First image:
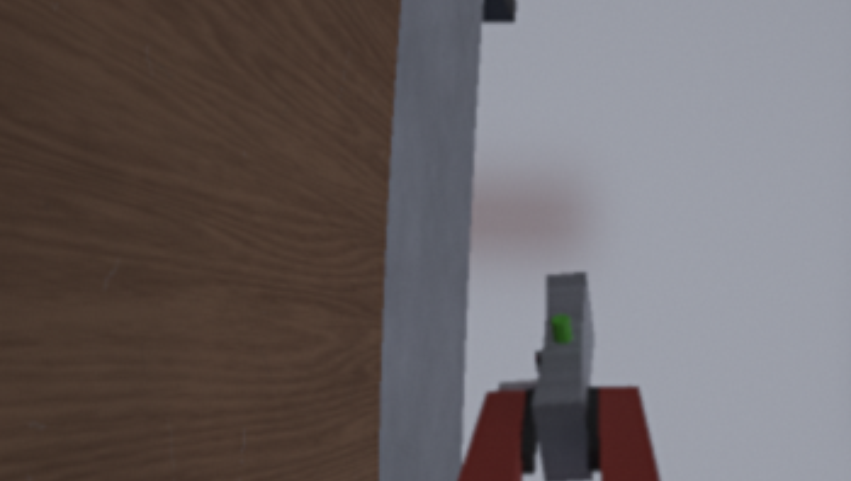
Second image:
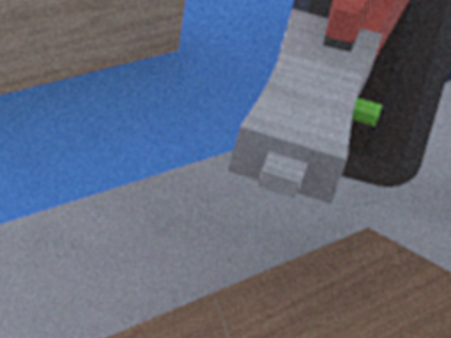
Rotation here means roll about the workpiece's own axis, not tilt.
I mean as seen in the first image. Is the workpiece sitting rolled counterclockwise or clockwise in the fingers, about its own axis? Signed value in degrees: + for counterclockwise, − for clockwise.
3.6
